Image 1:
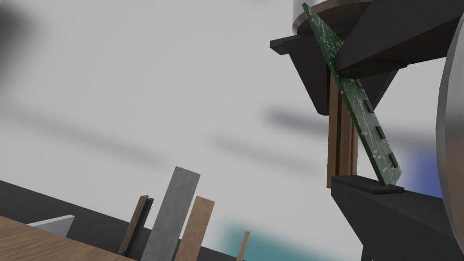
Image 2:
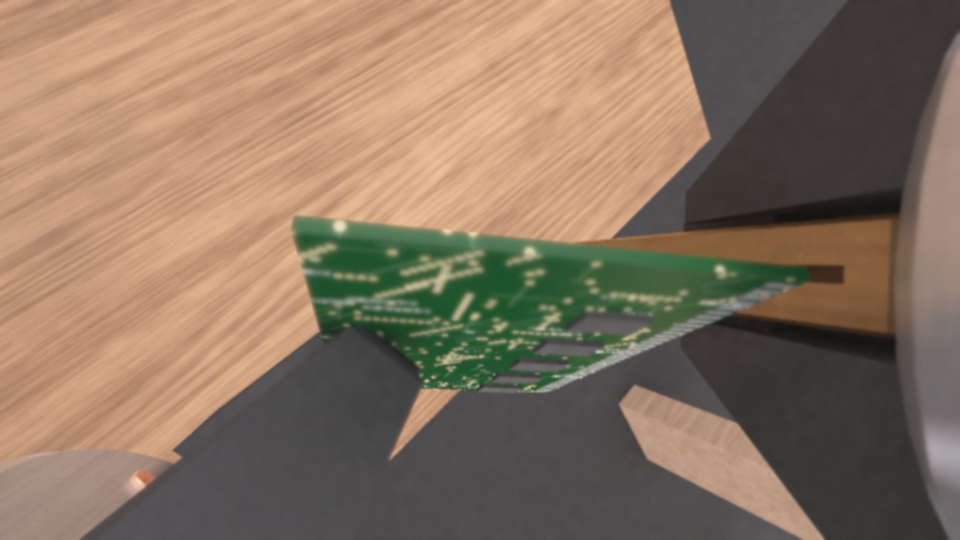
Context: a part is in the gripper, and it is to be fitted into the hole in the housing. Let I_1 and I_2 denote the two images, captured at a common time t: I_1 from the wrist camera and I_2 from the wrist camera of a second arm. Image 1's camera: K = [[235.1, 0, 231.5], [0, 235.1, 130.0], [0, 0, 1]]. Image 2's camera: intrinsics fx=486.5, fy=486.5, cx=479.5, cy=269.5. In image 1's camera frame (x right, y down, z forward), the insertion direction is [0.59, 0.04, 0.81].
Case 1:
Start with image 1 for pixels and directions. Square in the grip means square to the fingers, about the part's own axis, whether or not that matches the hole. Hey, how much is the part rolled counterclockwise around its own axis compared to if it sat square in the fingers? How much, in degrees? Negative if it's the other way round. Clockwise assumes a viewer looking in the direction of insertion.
23

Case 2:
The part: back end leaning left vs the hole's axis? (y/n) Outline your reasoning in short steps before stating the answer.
Leading end at [367, 101]
50 mm back along its center line: [343, 90]
If it were straight, that would be at [351, 83]
The difference has a component of 8.6 px left
At about 2.83 px/mm, that's 8.6 / 2.83 = 3.0 mm
Its back end leans asin(3.0 / 50) = 3° that way, so its leading end points right
=> Yes

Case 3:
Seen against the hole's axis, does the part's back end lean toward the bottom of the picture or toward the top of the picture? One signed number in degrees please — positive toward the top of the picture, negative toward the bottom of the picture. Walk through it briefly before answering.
Leading end at [367, 101]
50 mm back along its center line: [343, 90]
If it were straight, that would be at [351, 83]
The difference has a component of 5.3 px toward the bottom of the picture
At about 2.54 px/mm, that's 5.3 / 2.54 = 2.1 mm
Its back end leans asin(2.1 / 50) = 2° that way, so its leading end points toward the top of the picture
=> -2

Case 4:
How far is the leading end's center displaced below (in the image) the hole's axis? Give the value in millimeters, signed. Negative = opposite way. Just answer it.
-6.0

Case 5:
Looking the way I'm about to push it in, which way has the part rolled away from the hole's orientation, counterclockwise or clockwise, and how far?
Counterclockwise, 23°.
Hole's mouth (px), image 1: [339, 115]
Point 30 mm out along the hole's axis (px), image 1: [326, 110]
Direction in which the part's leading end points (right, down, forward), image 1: [0.64, -0.01, 0.77]
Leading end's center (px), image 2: [623, 355]
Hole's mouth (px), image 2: [642, 269]
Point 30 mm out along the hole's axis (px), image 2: [499, 265]
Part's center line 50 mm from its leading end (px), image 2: [342, 341]
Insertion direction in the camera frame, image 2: [0.97, 0.02, 0.25]
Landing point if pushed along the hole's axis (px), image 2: [661, 354]
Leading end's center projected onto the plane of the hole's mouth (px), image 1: [369, 103]
